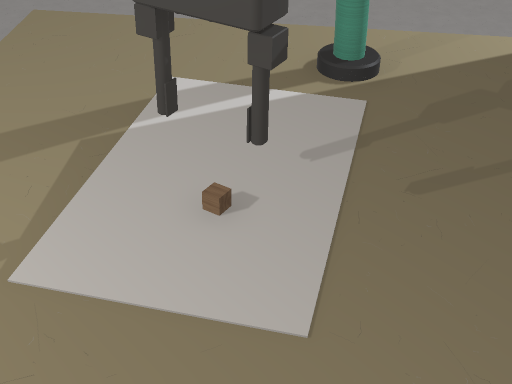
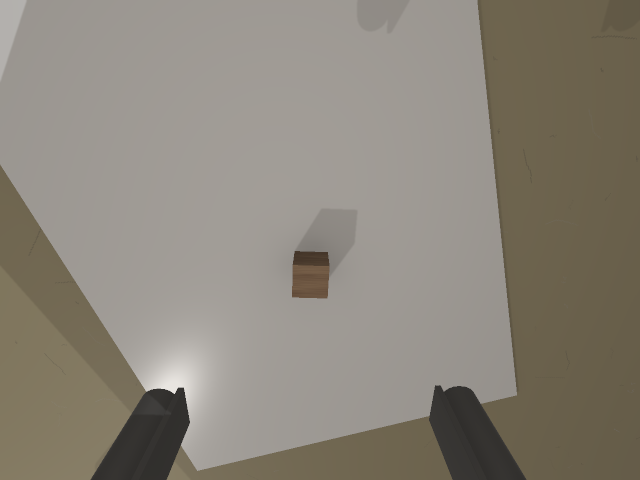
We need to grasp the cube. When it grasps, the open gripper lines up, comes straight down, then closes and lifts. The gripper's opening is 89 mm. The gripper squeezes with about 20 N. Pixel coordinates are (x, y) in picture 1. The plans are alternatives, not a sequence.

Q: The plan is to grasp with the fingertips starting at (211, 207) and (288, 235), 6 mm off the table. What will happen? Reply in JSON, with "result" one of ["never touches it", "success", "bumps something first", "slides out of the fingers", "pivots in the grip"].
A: {"result": "bumps something first"}

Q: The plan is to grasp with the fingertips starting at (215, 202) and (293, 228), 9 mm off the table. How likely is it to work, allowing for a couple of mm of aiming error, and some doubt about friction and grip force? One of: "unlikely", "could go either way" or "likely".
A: unlikely

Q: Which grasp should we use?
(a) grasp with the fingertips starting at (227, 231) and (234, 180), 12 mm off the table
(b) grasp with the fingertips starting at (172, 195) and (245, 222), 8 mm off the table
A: (b)

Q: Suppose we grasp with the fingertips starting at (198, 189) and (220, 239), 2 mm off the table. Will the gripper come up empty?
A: Yes.
